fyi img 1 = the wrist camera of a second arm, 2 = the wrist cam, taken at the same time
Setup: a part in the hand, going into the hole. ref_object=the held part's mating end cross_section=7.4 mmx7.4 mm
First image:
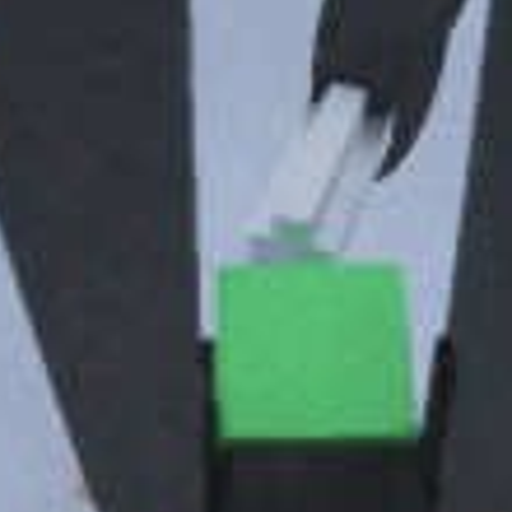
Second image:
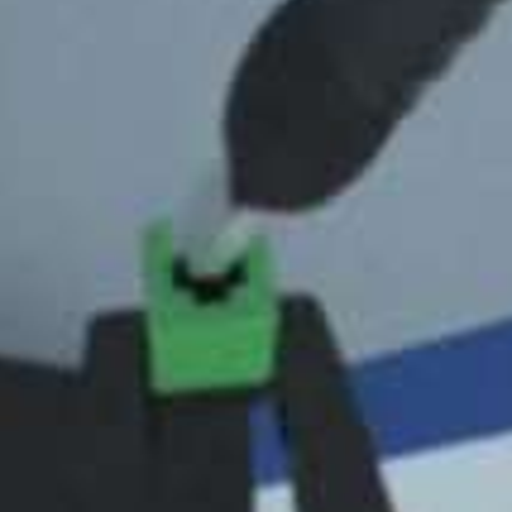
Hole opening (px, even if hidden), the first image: (305, 335)
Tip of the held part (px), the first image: (290, 257)
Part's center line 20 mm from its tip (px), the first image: (359, 98)
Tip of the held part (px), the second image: (201, 246)
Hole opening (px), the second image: (208, 271)
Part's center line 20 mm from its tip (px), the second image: (273, 150)
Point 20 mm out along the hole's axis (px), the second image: (210, 179)
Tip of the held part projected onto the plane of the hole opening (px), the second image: (200, 278)
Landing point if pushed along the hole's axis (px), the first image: (293, 327)

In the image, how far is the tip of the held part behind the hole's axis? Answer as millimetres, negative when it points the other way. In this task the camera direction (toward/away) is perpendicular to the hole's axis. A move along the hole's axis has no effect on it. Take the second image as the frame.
-0.9

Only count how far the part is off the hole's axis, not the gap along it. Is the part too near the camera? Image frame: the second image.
Yes

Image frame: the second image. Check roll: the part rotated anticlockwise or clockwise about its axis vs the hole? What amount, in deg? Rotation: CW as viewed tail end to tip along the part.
0°

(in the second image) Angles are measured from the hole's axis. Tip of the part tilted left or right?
Left

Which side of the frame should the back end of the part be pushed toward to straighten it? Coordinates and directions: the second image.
Left

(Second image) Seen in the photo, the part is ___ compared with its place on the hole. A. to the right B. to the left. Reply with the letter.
B

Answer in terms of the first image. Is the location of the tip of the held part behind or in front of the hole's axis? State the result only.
In front
